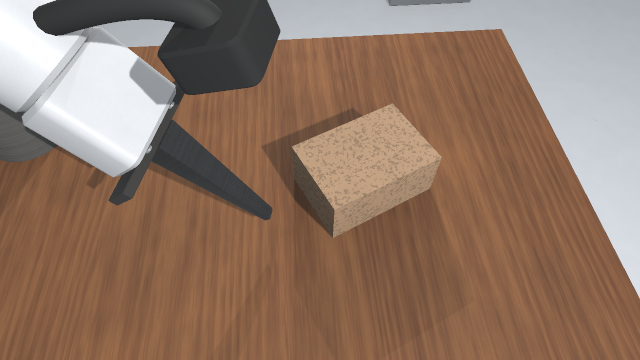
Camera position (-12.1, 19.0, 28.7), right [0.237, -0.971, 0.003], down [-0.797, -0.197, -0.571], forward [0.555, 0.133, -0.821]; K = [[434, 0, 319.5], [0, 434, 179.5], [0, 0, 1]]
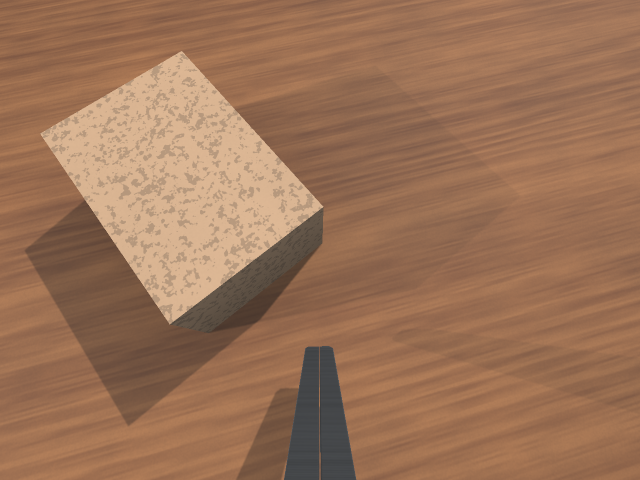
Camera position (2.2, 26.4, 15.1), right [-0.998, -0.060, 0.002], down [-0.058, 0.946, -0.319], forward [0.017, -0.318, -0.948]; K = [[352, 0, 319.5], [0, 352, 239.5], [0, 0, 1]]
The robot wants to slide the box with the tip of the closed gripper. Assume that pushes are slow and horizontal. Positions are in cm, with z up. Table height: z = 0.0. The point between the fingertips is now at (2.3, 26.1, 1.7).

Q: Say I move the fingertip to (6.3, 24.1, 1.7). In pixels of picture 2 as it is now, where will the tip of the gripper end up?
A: (217, 289)

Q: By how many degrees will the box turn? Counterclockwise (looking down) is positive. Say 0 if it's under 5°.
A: -8
